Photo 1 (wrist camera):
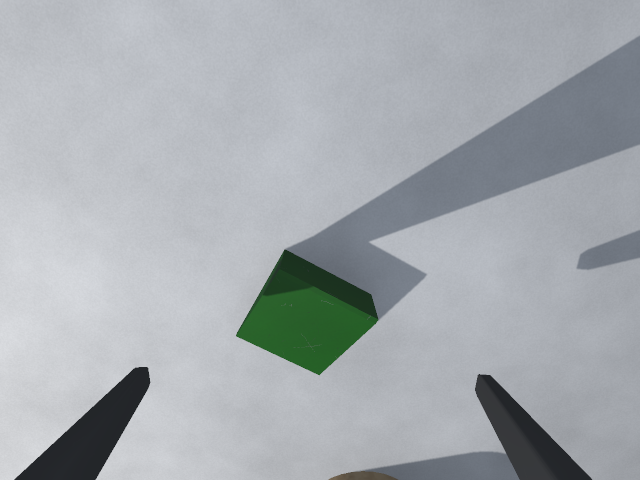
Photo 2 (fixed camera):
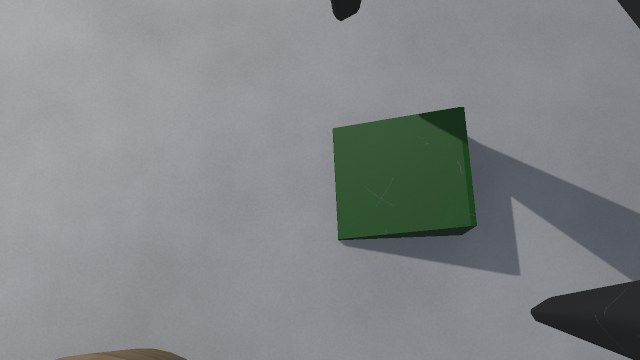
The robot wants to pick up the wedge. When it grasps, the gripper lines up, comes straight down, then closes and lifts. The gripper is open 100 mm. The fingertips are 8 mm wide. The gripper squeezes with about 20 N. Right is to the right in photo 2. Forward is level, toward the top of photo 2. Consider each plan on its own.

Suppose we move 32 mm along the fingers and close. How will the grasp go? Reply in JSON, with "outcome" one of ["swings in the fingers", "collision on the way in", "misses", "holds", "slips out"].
{"outcome": "slips out"}

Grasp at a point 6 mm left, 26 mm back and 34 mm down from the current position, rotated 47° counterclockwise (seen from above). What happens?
The fingers miss it, and close on air.
